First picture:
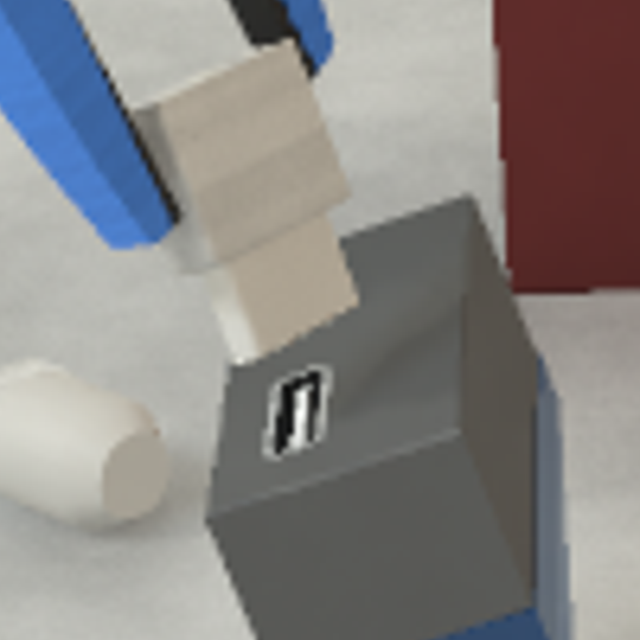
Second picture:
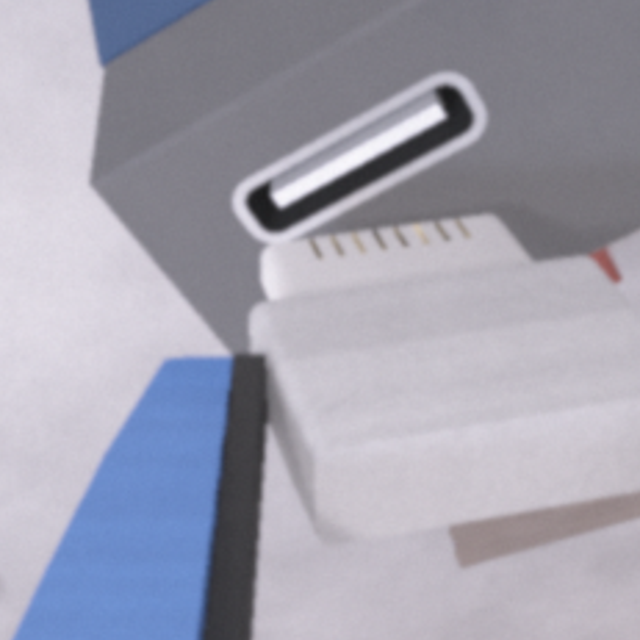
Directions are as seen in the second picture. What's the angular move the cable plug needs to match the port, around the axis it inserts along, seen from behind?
30 degrees counterclockwise

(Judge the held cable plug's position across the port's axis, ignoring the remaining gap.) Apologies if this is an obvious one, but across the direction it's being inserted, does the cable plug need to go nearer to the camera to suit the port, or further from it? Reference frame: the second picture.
nearer

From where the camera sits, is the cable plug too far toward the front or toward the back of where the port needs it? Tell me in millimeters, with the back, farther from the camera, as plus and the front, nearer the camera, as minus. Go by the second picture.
+4 mm

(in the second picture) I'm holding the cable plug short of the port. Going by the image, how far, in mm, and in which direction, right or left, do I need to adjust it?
1 mm, left

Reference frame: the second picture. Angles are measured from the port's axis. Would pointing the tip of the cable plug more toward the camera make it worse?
No

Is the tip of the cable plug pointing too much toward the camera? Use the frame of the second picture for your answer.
No

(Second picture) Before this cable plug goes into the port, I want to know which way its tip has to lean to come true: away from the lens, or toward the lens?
Toward the lens

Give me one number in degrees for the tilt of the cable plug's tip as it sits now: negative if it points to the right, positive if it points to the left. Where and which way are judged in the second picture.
+12°

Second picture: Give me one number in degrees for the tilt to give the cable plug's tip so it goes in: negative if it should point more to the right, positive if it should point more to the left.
-12°
